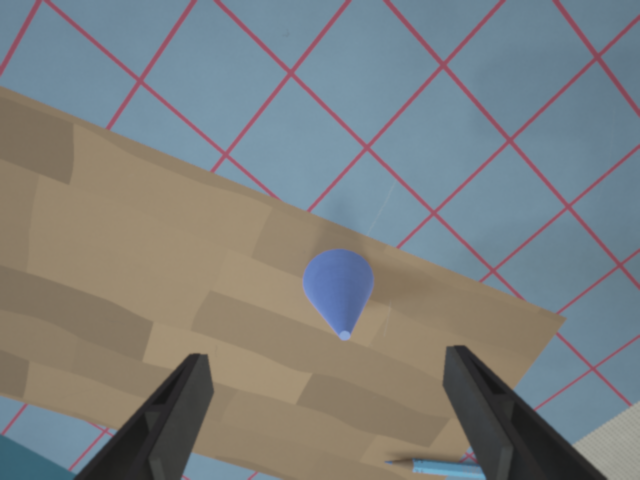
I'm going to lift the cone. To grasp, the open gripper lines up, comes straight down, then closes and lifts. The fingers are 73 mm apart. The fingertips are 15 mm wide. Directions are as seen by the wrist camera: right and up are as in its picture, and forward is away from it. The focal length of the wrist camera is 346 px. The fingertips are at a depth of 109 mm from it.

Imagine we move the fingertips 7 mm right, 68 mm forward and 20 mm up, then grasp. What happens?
A finger catches its edge, and pushes it aside.

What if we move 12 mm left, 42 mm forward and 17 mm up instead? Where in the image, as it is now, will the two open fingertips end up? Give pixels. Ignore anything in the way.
[214, 297] and [382, 292]

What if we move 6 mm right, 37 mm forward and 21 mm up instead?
[252, 288] and [426, 282]

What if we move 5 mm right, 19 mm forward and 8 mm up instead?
[239, 332] and [437, 325]

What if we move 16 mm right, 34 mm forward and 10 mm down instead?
[276, 366] and [453, 361]
